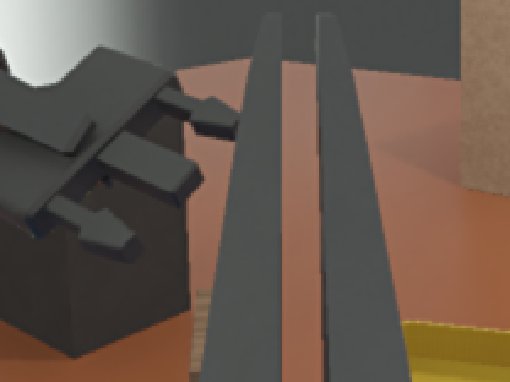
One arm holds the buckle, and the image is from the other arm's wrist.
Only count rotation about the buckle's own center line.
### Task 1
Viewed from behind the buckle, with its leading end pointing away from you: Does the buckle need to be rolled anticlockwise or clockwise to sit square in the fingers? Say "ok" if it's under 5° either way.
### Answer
Clockwise
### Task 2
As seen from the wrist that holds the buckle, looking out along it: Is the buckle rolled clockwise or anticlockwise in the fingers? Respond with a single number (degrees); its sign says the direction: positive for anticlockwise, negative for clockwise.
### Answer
16.7
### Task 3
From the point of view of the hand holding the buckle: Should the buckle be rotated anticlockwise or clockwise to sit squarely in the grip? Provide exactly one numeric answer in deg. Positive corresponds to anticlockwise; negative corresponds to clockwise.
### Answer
-16.7
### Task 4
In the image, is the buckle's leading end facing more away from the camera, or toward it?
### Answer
Toward
